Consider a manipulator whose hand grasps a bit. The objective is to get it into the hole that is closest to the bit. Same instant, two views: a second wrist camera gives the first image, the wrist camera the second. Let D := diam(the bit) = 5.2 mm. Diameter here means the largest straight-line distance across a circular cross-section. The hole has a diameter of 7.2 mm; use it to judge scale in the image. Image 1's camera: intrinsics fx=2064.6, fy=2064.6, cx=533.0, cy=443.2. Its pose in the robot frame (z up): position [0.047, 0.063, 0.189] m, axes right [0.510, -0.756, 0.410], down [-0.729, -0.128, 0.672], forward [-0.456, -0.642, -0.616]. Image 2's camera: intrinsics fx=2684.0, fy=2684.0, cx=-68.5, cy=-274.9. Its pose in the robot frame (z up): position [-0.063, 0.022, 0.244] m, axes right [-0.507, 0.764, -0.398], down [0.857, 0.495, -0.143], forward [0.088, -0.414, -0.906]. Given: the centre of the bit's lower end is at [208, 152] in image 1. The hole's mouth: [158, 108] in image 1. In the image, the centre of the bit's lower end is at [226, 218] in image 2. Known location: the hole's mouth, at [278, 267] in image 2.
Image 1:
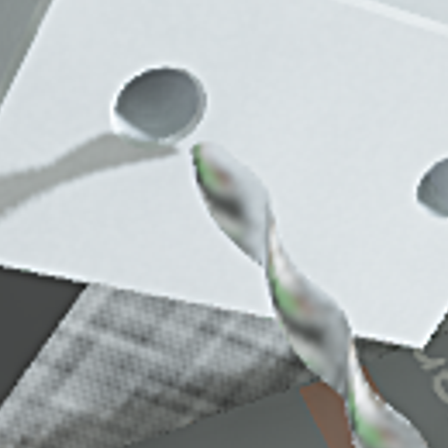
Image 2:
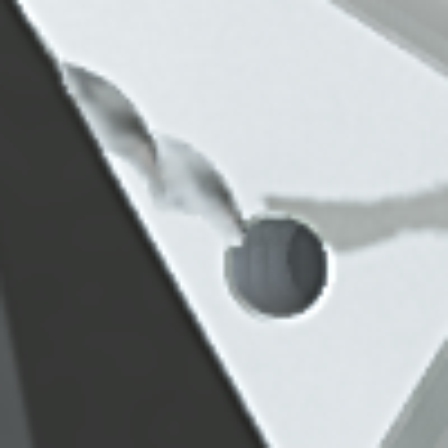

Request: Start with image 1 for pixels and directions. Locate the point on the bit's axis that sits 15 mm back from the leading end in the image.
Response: [296, 295]
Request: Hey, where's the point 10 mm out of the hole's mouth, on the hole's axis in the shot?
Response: [196, 180]
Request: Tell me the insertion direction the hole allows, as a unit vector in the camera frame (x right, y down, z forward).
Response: [-0.41, -0.67, 0.62]
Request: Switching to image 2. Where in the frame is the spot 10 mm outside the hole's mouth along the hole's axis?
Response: [237, 273]
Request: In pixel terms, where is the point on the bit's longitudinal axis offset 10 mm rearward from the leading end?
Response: [163, 170]
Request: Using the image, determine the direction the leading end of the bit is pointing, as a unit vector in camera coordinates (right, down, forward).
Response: [0.51, 0.46, 0.73]
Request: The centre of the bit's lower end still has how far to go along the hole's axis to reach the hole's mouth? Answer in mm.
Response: 2.8 mm
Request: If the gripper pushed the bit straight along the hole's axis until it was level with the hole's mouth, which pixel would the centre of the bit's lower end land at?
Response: [237, 217]
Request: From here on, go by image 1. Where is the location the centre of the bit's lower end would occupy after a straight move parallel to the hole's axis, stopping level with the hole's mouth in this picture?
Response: [198, 133]
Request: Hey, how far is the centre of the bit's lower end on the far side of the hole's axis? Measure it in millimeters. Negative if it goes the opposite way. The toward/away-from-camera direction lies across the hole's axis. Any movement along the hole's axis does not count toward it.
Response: 4.2
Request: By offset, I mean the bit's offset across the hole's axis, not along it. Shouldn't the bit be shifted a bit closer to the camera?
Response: Yes
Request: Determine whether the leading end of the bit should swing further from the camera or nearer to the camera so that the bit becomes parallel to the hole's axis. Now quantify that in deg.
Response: further, 22°
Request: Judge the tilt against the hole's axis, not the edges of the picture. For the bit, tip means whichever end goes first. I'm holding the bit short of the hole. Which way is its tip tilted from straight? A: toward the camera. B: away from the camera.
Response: A
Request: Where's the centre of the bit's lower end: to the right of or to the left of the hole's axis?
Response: right
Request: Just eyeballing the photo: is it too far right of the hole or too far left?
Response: It's too far right.
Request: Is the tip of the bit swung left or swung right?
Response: It's swung left.
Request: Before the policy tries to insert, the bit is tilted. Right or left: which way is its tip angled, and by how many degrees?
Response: Left, 3 degrees
